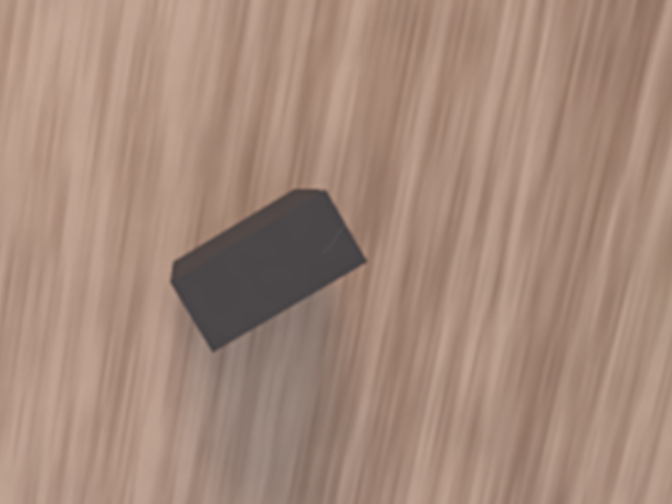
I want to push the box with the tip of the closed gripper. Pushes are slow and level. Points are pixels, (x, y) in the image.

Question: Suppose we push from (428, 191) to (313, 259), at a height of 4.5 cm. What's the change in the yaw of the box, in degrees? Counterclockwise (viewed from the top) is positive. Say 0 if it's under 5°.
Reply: -17
